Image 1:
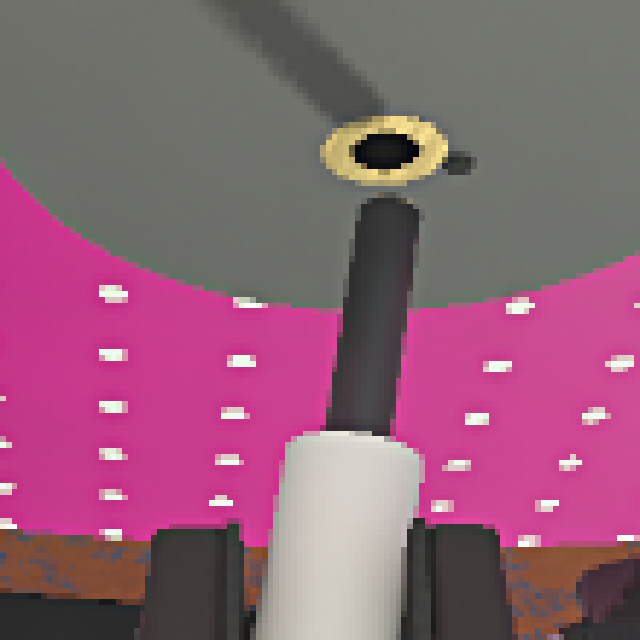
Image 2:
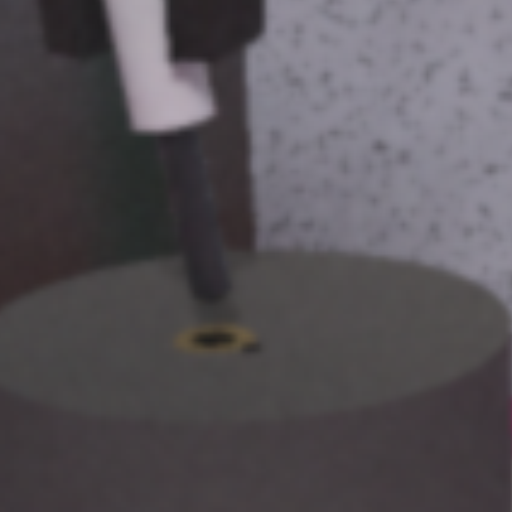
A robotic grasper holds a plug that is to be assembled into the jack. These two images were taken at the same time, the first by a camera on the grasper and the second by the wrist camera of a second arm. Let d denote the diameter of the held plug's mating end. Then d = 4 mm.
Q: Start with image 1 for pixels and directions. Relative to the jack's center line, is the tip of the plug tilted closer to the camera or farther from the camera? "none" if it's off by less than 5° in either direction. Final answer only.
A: none

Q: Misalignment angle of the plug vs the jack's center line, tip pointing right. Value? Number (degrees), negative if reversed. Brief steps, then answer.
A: Tip at [390, 205]
20 mm back along its center line: [349, 487]
If it were straight, that would be at [402, 485]
The difference has a component of 53.5 px left
At about 17.74 px/mm, that's 53.5 / 17.74 = 3.0 mm
Its tail end leans asin(3.0 / 20) = 9° that way, so its tip points right
Answer: 9
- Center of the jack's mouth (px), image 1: [385, 150]
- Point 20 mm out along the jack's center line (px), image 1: [397, 420]
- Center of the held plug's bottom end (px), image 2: [212, 297]
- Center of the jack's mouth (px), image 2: [214, 339]
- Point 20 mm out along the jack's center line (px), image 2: [202, 141]
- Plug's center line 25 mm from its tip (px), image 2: [158, 49]
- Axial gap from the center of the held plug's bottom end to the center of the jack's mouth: 4.3 mm
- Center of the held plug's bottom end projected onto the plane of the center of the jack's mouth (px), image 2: [215, 339]
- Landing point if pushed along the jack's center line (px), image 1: [387, 151]

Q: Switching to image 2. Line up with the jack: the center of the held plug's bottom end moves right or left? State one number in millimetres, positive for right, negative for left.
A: -0.1

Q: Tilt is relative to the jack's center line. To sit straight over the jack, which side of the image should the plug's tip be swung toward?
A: Left
